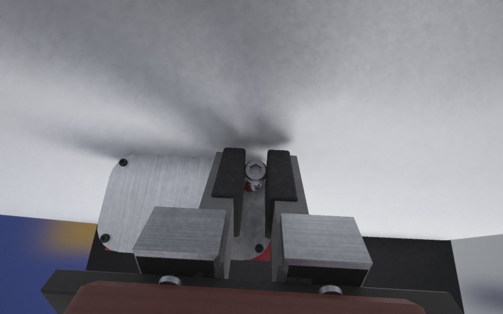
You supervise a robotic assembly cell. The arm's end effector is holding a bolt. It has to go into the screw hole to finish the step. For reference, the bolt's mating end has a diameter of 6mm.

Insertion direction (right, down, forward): [0.00, 0.32, 0.95]

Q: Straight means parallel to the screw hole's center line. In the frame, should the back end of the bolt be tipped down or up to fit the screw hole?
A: down

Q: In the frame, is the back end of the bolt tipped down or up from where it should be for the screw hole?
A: up

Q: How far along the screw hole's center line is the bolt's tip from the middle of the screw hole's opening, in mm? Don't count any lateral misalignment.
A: Can't tell exactly from nearly end-on: about 0 to 12 mm. A look from the side would help.
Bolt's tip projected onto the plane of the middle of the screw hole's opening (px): (255, 186)
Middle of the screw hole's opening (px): (249, 185)

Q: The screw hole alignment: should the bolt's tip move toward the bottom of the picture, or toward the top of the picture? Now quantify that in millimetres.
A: 0.3 mm up

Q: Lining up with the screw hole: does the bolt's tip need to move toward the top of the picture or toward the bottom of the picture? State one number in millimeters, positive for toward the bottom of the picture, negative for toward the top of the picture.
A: -0.3
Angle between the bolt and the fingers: 55°
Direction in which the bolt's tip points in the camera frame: [0.01, 0.39, 0.92]
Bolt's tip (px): (255, 185)
